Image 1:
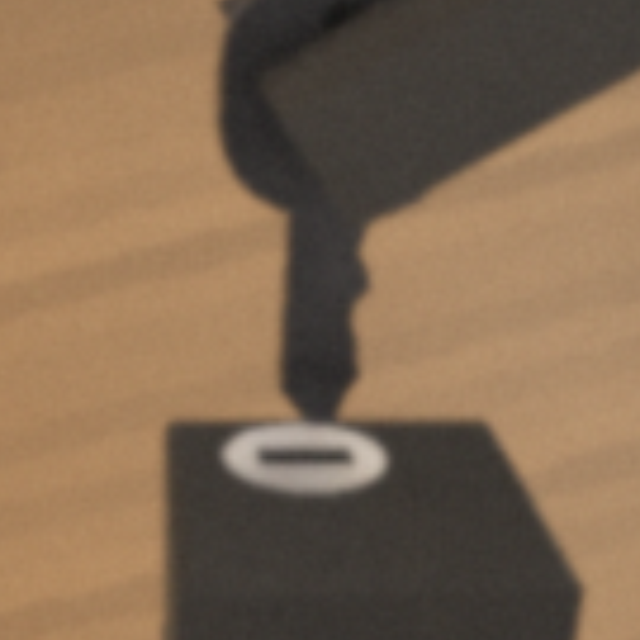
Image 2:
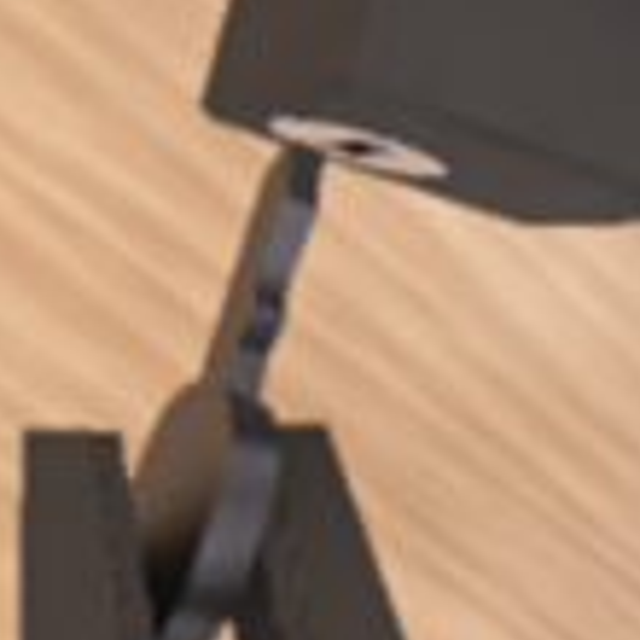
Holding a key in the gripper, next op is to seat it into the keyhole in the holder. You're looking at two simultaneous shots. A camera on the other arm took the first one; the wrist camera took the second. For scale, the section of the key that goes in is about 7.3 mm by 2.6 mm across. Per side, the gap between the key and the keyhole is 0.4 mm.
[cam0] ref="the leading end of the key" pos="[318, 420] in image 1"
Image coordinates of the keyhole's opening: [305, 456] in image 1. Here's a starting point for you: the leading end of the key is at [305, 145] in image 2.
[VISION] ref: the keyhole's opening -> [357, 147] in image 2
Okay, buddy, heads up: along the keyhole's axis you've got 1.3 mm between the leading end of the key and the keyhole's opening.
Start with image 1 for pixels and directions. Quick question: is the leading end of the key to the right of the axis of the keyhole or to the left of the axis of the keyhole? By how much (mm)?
1.0 mm right

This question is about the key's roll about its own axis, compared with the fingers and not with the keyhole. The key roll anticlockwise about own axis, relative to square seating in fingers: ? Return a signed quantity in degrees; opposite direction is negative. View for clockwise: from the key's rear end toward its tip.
-9

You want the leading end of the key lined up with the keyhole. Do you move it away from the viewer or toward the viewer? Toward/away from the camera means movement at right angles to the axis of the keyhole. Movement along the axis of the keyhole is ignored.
Toward

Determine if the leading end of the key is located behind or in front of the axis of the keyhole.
Behind

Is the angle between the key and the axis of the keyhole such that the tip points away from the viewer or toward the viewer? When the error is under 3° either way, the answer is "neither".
neither

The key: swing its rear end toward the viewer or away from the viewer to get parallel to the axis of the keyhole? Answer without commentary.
Toward
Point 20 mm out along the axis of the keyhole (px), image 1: [316, 222]
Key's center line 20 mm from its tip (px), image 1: [333, 190]
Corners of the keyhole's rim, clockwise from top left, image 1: [255, 448], [350, 448], [356, 464], [258, 465]
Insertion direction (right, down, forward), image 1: [0.00, 0.93, 0.37]
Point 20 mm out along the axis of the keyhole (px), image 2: [282, 413]
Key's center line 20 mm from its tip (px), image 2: [221, 415]
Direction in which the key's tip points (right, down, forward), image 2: [0.32, -0.94, 0.15]
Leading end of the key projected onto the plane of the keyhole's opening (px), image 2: [310, 127]
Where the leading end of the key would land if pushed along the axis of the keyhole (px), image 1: [318, 434]
